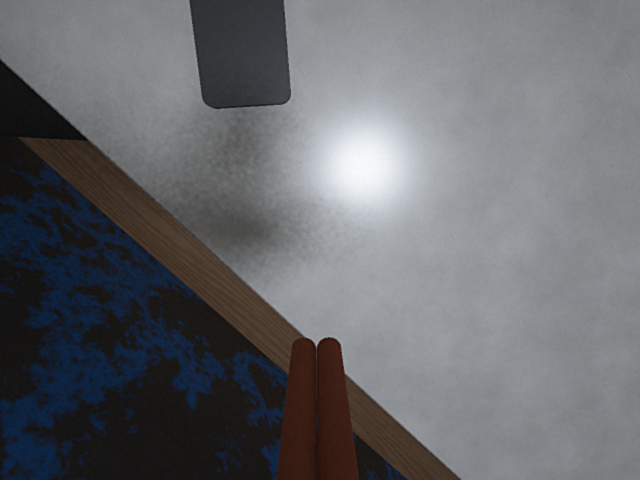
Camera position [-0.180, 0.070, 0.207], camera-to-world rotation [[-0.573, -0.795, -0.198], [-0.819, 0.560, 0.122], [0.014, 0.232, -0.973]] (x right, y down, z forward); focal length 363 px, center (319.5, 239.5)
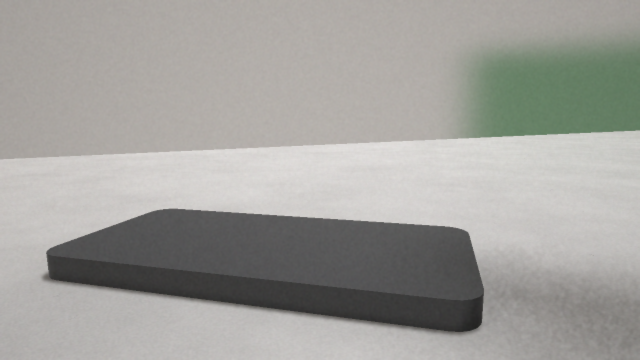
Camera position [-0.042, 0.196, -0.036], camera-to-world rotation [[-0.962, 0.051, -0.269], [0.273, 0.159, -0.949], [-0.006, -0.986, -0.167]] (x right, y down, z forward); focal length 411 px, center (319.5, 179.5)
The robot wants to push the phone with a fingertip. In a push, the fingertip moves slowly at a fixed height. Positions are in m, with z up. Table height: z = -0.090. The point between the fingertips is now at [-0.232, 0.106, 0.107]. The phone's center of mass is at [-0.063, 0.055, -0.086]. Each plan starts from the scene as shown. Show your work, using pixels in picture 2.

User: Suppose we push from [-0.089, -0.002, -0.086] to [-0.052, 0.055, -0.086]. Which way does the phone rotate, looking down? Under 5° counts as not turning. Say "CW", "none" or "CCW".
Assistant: Center of mass: [270, 250]
Path: [302, 209] to [237, 254]
Looking along the push, its line passes 0.010 m right of the center of mass.
Pushing on the right turns it counterclockwise.
Answer: CCW

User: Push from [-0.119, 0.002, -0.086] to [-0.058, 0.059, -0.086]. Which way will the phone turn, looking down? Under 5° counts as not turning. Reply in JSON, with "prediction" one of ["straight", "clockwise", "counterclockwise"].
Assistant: Center of mass: [270, 250]
Path: [361, 206] to [257, 255]
Looking along the push, its line passes 0.001 m right of the center of mass.
That leaves almost no lever to turn it.
Answer: {"prediction": "straight"}

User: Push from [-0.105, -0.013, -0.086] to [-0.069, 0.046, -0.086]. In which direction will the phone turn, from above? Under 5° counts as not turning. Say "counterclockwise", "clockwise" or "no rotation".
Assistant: Center of mass: [270, 250]
Path: [326, 202] to [281, 240]
The line of the push goes through the center of mass.
That leaves almost no lever to turn it.
Answer: no rotation
